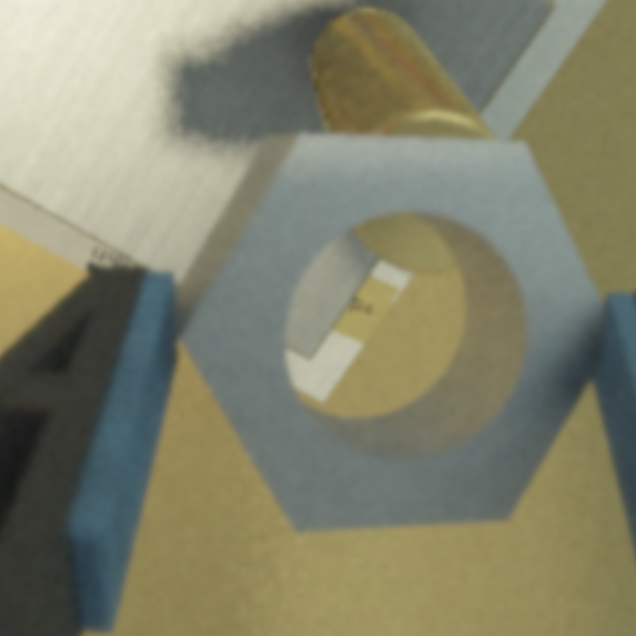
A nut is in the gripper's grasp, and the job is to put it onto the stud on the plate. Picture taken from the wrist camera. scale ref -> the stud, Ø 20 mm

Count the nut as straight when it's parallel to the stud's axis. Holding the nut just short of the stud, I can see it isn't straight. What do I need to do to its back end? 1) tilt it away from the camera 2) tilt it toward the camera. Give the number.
1

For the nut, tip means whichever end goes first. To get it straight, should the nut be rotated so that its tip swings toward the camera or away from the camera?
Toward the camera

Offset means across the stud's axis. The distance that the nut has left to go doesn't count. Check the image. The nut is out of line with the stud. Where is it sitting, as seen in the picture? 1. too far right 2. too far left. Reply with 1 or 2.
2

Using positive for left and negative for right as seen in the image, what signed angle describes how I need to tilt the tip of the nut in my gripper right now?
-12°

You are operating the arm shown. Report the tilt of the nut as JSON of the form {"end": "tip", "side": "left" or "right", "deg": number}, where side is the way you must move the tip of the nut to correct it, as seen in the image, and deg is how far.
{"end": "tip", "side": "right", "deg": 12}
